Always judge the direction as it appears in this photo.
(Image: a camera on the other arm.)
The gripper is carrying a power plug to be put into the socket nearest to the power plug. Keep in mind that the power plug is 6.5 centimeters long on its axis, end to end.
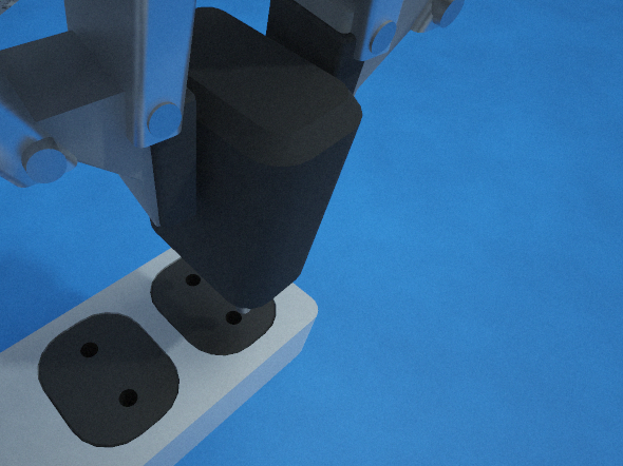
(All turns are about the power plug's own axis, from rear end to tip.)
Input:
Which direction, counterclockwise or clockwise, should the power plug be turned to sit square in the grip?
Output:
clockwise
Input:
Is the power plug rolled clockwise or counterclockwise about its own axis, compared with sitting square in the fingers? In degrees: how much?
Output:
9 deg counterclockwise
